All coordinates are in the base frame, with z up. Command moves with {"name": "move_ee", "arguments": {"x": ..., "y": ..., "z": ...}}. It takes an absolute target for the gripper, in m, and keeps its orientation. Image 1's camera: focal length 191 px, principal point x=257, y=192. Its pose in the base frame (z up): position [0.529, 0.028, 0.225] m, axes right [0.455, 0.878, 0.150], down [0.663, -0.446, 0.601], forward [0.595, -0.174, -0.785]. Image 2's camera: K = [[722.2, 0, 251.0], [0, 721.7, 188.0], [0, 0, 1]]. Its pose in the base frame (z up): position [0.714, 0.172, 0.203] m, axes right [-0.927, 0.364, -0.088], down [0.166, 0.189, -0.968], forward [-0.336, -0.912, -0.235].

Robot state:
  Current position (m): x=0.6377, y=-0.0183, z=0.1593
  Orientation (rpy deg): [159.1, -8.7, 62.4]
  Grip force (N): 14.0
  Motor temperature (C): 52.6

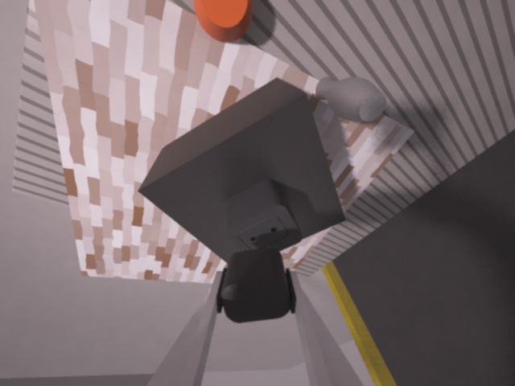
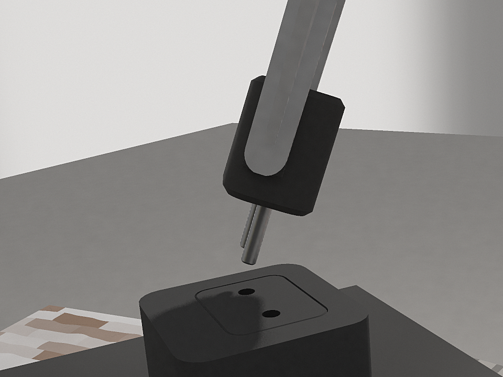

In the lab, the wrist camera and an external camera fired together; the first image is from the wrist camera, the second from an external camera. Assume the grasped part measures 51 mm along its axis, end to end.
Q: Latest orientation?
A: [159.1, -8.7, 62.4]
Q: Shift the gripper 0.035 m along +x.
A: {"name": "move_ee", "arguments": {"x": 0.6727, "y": -0.0183, "z": 0.1593}}
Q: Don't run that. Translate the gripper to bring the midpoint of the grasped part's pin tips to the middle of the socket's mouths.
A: {"name": "move_ee", "arguments": {"x": 0.6384, "y": -0.0101, "z": 0.1475}}
